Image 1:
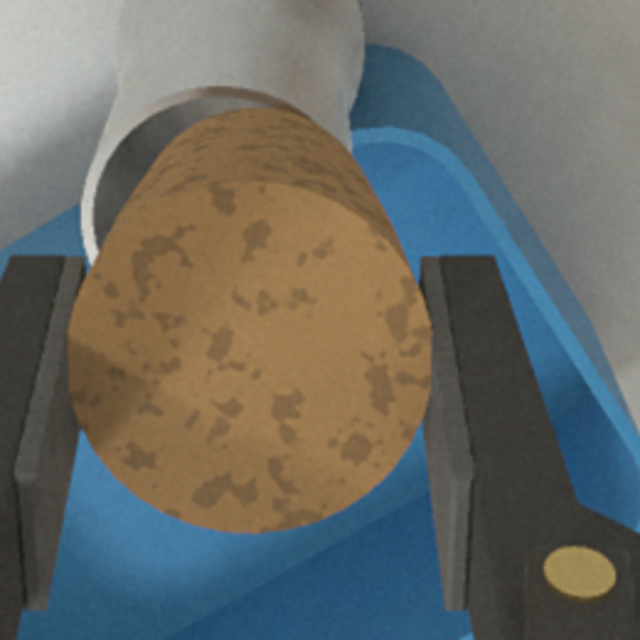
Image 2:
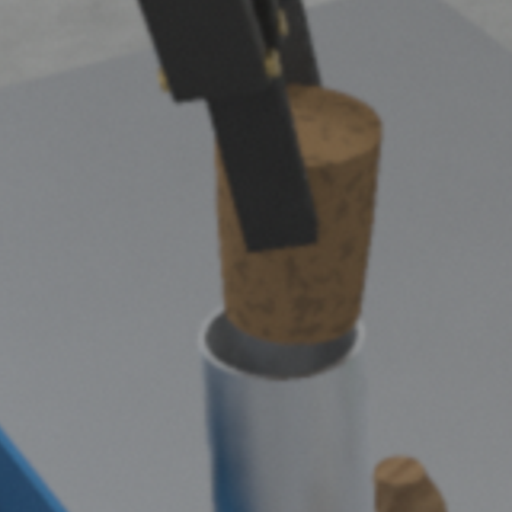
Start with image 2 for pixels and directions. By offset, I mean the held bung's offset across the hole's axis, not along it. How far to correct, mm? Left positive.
2 mm

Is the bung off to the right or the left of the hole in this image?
The right

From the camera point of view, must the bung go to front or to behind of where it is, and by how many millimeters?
To behind, 5 mm

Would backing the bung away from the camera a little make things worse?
No

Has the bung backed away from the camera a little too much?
No

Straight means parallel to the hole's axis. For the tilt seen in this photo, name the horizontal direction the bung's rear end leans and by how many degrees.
Right, 5°

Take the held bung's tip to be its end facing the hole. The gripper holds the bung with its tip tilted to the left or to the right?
The tip is tilted to the left.

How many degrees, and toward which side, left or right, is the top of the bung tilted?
5 degrees, right
